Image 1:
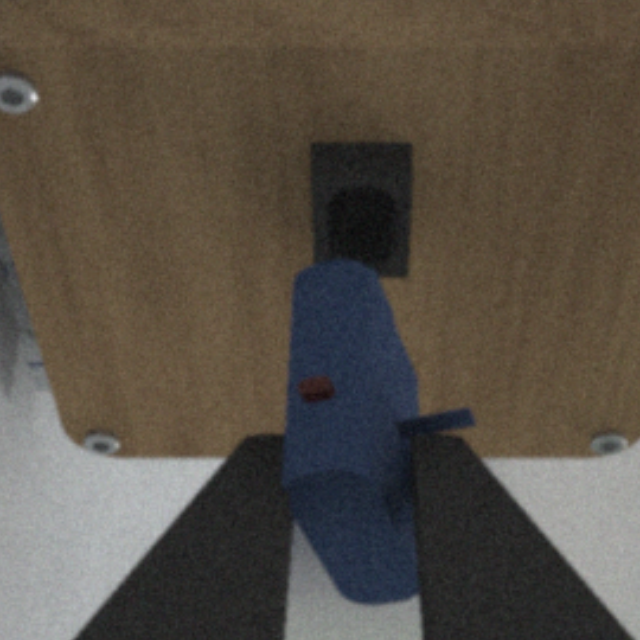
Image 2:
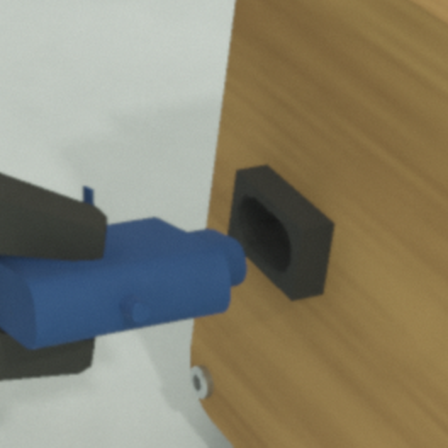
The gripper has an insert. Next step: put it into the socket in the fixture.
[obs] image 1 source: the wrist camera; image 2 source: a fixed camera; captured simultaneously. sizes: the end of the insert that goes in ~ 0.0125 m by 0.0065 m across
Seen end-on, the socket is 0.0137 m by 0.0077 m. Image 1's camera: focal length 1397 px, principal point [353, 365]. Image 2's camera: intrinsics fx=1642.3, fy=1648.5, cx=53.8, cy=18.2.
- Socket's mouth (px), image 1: [361, 229]
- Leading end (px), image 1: [358, 297]
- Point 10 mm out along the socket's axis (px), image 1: [361, 295]
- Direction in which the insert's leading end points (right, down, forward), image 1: [0.01, -0.76, 0.64]
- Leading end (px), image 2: [225, 256]
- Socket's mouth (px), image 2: [263, 234]
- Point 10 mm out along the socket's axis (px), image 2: [201, 246]
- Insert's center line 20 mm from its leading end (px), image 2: [92, 279]
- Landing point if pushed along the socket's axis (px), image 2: [273, 246]
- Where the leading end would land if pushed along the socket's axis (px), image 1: [358, 246]
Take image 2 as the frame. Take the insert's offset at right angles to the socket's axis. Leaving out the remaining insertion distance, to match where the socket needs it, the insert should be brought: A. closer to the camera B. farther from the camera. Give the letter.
B
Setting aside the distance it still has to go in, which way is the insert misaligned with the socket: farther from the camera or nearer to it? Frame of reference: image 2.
Nearer
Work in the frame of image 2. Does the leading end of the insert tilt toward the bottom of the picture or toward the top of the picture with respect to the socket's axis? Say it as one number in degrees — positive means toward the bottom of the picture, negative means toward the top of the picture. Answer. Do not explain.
1
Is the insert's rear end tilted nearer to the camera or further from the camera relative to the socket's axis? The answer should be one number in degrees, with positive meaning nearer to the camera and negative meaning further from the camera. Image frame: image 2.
-3
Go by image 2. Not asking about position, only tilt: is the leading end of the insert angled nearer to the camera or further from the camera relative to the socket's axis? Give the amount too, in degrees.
3° nearer
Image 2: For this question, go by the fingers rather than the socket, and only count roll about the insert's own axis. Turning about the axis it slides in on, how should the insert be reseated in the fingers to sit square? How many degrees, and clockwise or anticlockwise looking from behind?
17 degrees clockwise
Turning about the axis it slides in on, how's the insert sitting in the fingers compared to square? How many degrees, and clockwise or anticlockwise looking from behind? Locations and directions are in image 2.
17 degrees anticlockwise
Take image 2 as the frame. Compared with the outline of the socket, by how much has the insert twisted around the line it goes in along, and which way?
Anticlockwise, 17°.
